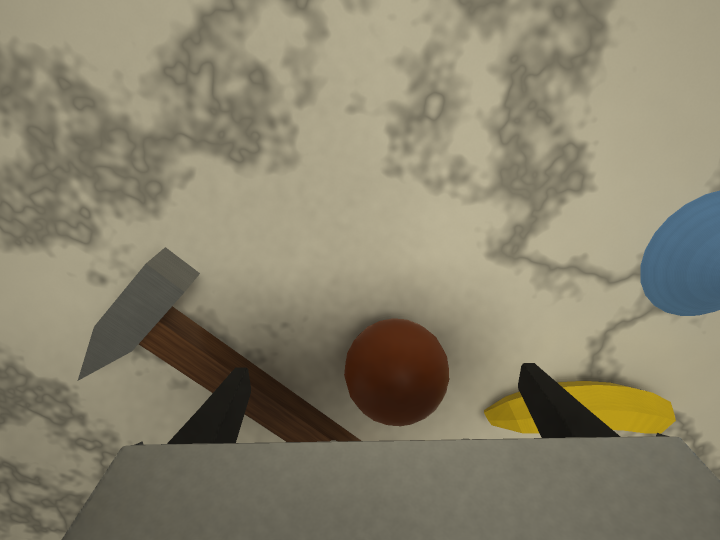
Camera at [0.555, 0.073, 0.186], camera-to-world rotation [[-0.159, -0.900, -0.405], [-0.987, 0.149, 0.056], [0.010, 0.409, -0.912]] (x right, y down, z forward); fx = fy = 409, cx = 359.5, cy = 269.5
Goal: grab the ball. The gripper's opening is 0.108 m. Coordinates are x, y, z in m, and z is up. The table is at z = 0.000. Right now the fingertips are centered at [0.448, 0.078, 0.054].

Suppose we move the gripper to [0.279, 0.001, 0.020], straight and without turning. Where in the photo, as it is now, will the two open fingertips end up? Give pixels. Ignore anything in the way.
[453, 539] and [623, 536]

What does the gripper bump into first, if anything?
Nothing
